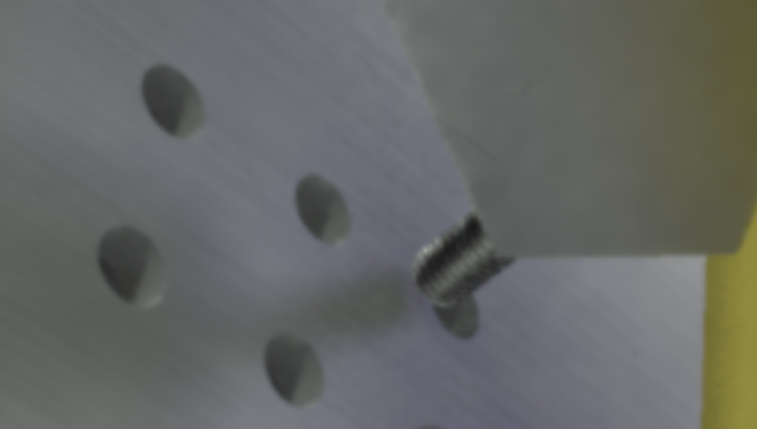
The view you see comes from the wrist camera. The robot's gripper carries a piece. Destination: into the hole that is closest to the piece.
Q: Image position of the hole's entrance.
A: (455, 305)
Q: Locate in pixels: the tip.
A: (437, 278)
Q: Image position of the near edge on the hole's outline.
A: (436, 315)
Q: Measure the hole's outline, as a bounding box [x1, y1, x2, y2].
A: [430, 272, 479, 339]
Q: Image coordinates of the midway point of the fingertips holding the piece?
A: (615, 162)
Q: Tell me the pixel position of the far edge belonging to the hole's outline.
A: (474, 296)
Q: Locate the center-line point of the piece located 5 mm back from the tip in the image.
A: (475, 249)
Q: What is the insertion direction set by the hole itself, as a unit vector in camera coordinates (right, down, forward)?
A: [-0.79, 0.34, 0.51]
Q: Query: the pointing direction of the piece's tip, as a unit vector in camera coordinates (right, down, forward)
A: [-0.64, 0.43, 0.64]
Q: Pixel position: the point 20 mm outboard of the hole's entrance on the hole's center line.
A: (659, 210)
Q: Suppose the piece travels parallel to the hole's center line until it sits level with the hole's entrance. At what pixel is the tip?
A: (418, 287)
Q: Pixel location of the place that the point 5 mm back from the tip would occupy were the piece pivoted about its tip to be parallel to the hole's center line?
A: (486, 255)
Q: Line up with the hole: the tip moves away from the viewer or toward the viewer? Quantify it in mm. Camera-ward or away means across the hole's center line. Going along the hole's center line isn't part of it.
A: away, 3 mm
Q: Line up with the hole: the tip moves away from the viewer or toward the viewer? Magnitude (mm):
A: away, 3 mm
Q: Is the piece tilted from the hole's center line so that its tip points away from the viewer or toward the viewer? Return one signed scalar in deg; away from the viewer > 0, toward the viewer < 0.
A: 10
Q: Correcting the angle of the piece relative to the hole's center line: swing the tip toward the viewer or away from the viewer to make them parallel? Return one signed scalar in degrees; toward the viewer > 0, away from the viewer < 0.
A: 10
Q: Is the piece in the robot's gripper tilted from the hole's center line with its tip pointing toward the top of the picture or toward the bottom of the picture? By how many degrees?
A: down, 8°
